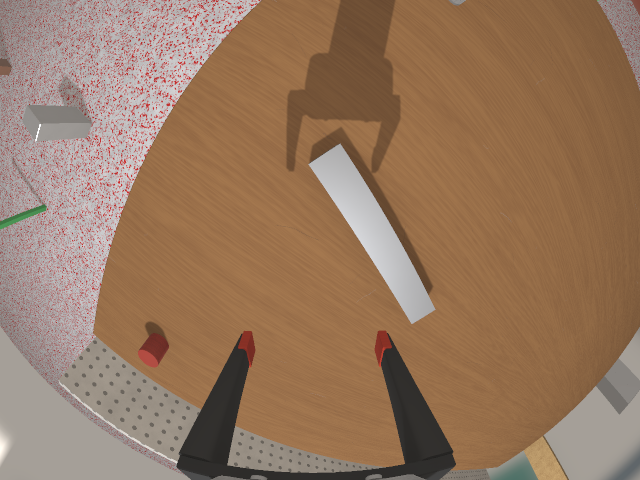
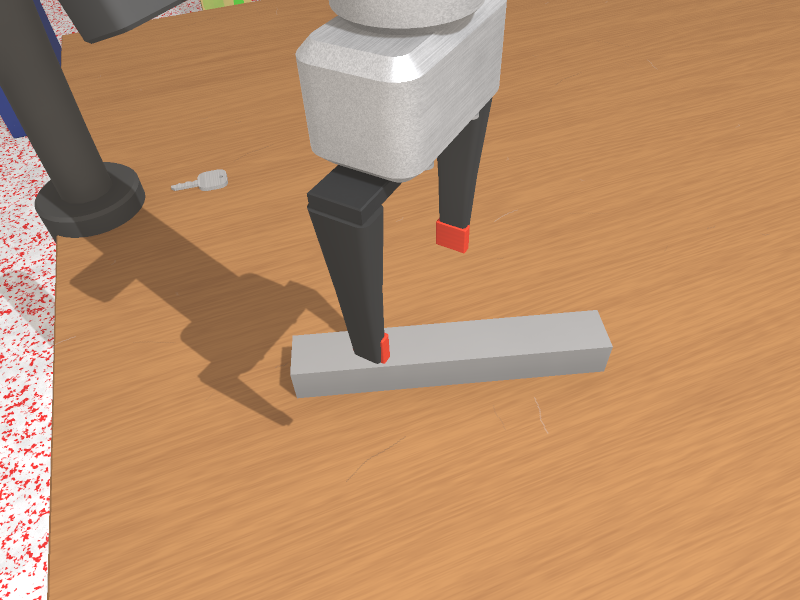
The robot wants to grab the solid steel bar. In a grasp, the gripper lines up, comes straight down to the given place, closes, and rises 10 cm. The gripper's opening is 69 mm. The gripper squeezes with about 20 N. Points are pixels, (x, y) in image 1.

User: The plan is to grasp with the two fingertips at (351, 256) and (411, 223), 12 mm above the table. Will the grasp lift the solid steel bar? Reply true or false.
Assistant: true
